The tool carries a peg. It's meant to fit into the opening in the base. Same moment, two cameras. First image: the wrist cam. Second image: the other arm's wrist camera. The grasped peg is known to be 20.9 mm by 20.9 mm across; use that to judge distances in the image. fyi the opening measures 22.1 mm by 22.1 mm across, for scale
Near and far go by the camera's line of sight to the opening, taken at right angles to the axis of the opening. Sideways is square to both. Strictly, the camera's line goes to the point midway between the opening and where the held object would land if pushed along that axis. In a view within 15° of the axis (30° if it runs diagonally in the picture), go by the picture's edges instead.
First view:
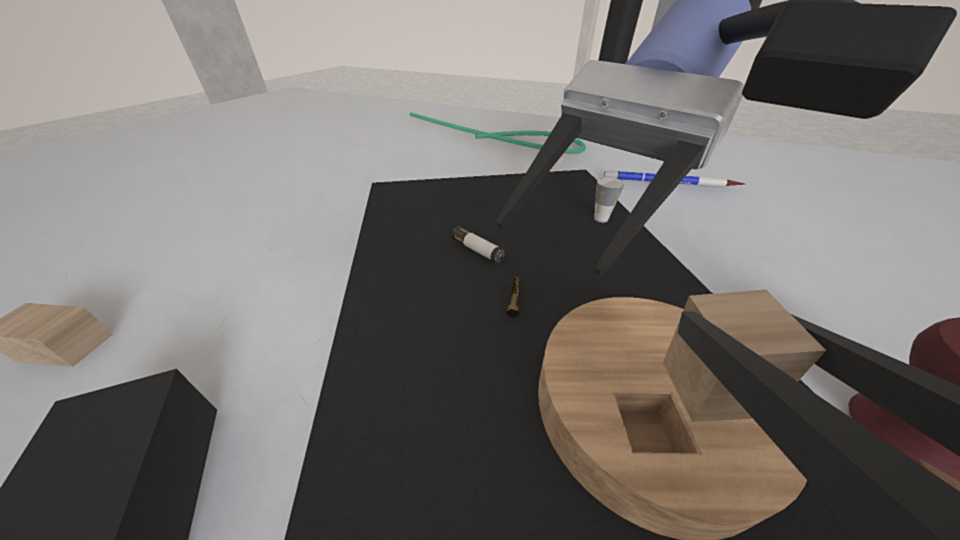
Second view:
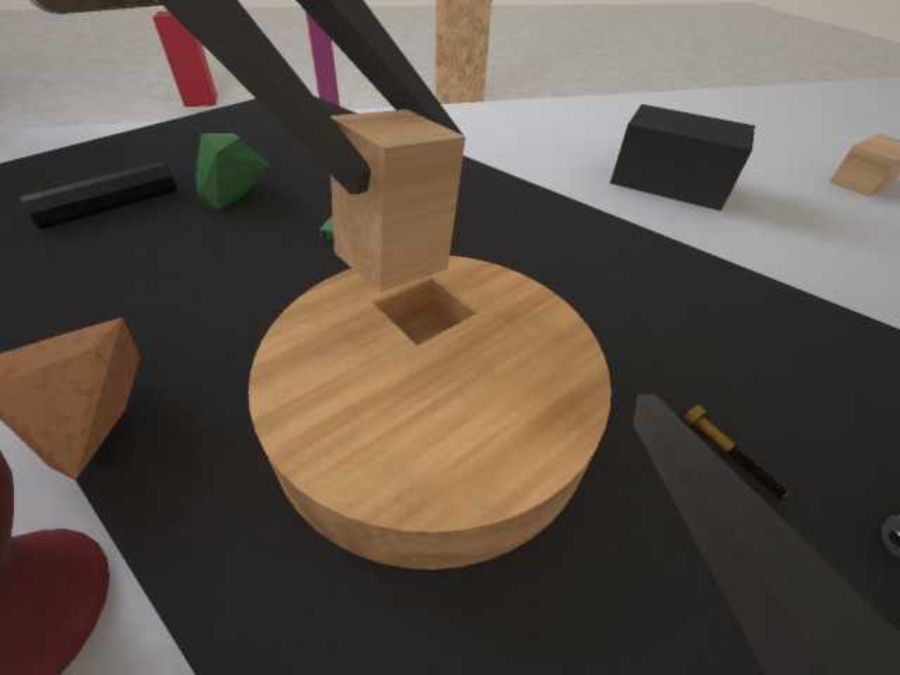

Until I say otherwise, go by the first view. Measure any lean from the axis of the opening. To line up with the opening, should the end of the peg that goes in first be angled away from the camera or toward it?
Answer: toward
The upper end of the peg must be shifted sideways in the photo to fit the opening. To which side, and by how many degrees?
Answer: Right, 4.0°
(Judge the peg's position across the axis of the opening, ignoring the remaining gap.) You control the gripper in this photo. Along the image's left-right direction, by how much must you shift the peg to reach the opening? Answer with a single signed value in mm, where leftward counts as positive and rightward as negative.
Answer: +7 mm
